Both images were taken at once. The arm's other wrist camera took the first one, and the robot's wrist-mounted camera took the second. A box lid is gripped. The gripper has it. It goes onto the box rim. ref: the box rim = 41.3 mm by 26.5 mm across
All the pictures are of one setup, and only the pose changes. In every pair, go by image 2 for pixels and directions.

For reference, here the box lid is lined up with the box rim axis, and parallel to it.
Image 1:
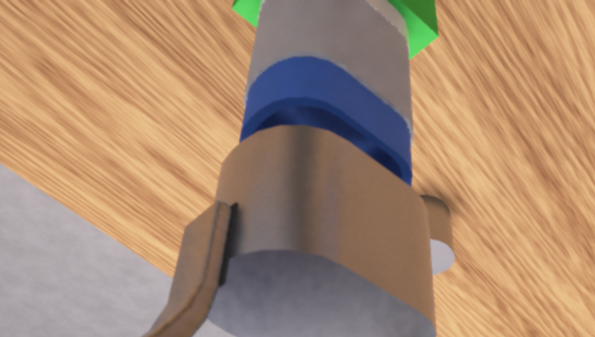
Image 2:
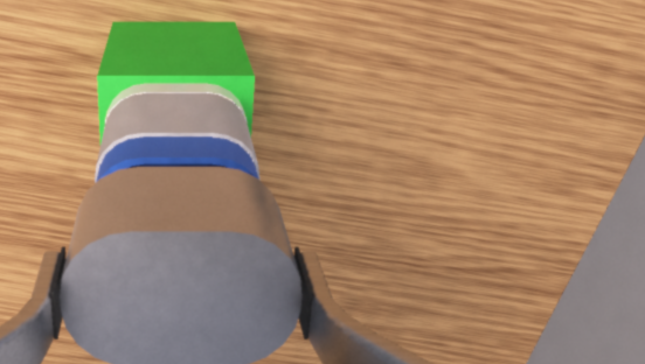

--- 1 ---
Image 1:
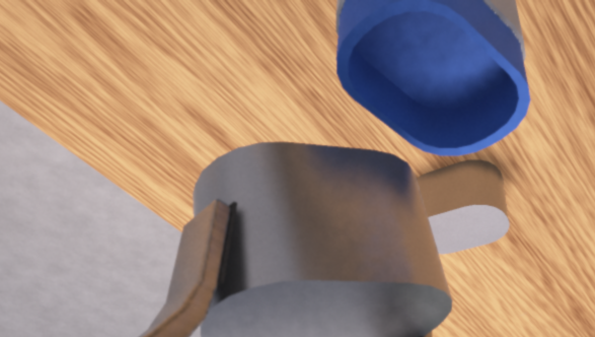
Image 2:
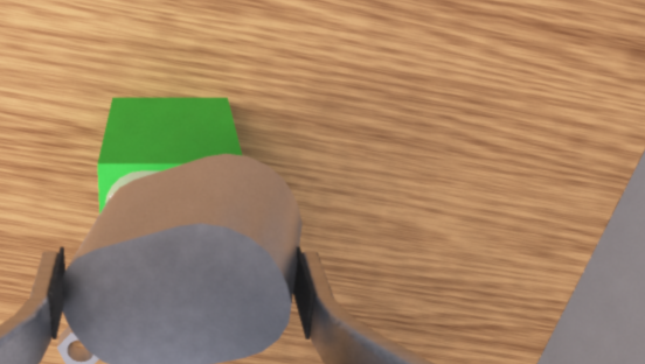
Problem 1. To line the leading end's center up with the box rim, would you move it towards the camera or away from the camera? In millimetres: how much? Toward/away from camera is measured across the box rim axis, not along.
Away, 29 mm
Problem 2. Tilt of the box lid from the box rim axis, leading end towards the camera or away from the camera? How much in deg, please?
Towards, 4°
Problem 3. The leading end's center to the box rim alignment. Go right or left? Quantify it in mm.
Left, 7 mm
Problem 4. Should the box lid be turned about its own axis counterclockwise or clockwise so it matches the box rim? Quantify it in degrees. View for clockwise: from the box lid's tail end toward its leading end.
Clockwise, 24°
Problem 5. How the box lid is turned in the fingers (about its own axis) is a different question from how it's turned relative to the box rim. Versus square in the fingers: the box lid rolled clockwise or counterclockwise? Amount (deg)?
Counterclockwise, 25°
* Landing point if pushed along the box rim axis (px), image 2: x=196, y=200
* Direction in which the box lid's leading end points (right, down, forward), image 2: [0.22, -0.48, 0.85]

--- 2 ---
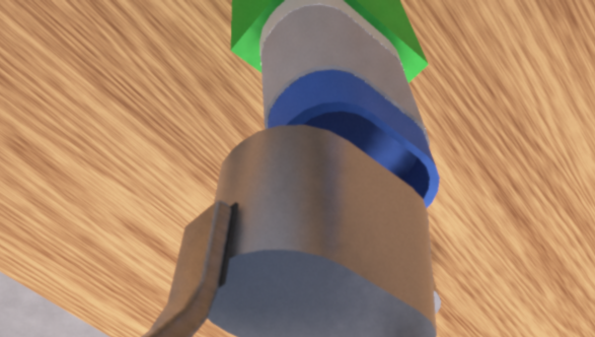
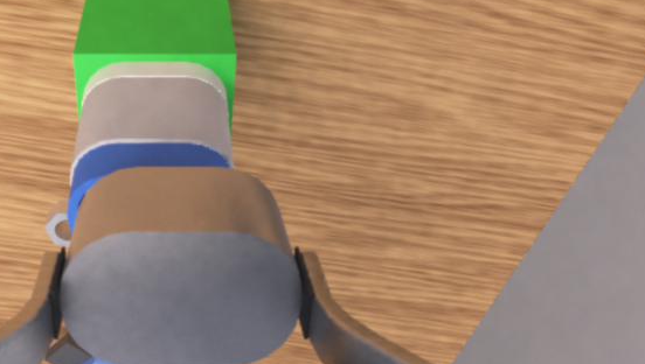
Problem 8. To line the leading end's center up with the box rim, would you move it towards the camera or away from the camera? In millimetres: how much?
Away, 5 mm
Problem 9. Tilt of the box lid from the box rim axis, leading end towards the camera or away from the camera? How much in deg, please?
Away, 12°
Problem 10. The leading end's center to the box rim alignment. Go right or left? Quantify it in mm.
Left, 6 mm
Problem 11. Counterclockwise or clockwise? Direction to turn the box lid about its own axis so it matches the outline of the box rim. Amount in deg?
0°
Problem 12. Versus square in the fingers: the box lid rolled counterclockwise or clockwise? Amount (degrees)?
0°
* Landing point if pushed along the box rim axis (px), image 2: x=178, y=202
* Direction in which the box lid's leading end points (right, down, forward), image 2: [0.00, -0.45, 0.89]

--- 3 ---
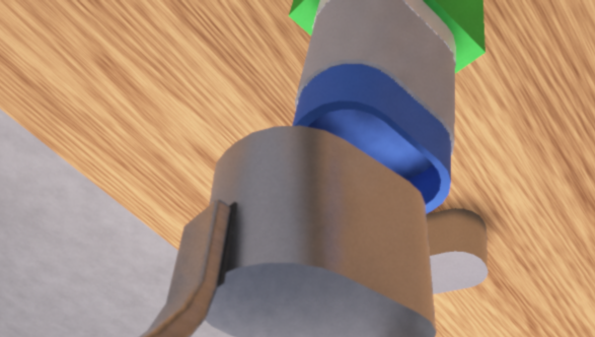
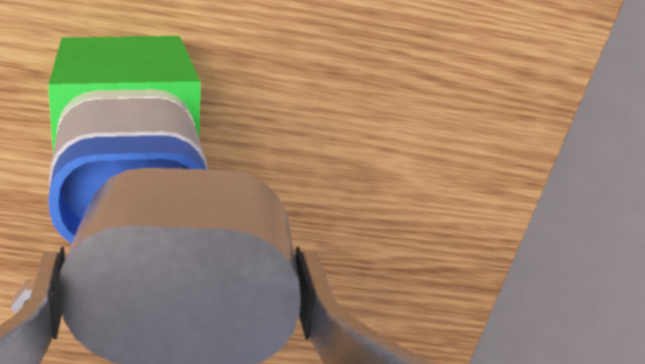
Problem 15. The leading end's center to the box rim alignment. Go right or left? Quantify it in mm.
Left, 12 mm
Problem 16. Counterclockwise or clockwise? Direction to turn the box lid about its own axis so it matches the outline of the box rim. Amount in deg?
0°
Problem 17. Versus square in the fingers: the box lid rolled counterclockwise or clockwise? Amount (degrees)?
0°
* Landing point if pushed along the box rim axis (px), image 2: x=178, y=200
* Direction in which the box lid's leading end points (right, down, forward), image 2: [0.08, -0.41, 0.91]

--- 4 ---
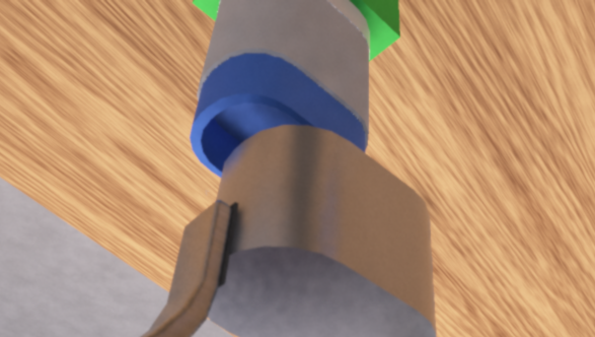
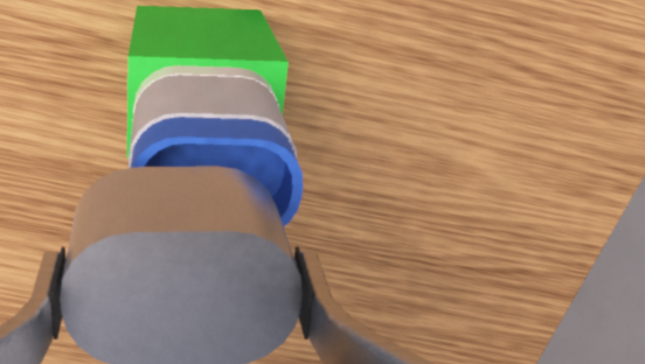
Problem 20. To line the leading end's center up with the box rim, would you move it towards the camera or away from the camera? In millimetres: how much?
Towards, 5 mm
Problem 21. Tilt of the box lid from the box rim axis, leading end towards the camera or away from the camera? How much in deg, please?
0°
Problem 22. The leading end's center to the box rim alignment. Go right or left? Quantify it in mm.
Right, 10 mm
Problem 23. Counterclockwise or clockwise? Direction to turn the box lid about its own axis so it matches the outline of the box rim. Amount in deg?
Clockwise, 2°
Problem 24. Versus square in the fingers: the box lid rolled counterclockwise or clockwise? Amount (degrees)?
0°
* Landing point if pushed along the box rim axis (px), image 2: x=175, y=210
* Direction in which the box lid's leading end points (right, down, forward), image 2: [-0.03, -0.45, 0.89]

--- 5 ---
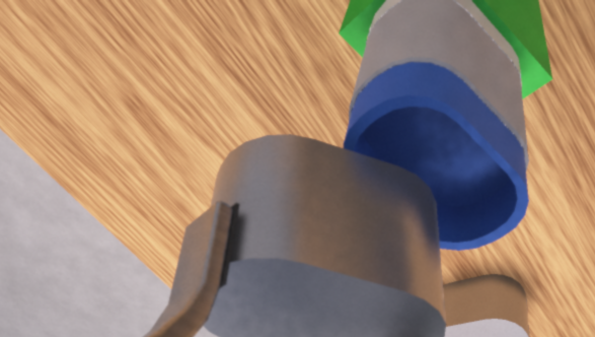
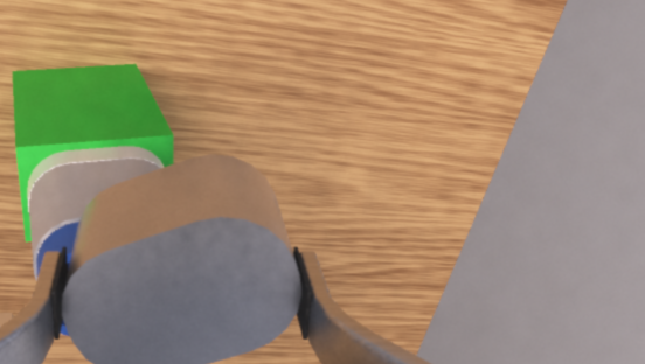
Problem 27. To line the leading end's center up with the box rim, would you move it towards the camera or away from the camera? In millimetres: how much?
Away, 15 mm
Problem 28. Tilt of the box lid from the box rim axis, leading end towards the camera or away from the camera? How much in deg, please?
Away, 5°
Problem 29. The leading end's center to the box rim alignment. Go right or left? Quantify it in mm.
Left, 17 mm
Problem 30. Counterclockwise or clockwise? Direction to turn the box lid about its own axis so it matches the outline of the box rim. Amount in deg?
Clockwise, 21°
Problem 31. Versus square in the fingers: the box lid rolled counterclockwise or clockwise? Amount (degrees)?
Counterclockwise, 21°
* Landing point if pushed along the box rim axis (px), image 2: x=174, y=219
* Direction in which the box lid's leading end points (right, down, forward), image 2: [0.00, -0.45, 0.89]
